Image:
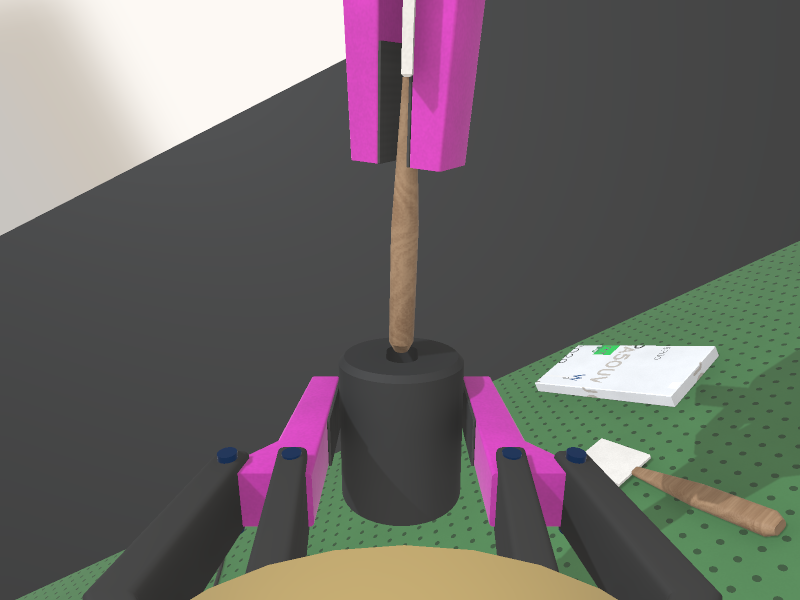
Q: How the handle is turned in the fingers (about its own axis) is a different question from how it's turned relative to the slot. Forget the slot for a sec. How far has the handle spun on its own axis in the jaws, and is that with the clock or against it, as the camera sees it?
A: 29 degrees against the clock

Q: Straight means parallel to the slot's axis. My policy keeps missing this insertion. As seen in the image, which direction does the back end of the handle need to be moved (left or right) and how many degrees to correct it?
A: Left, 2 degrees

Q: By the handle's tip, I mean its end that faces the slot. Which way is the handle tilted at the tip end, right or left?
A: Left

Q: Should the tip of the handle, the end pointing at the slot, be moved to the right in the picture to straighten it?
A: Yes

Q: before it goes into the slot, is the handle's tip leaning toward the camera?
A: no

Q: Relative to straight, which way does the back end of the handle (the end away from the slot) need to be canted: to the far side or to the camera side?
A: Far side

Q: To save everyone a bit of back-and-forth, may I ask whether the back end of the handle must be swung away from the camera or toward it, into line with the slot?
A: Away

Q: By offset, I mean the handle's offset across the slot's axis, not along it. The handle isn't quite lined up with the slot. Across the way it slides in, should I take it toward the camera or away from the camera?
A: toward

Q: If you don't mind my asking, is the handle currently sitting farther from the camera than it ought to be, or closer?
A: farther

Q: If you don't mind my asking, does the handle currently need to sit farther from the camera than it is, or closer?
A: closer
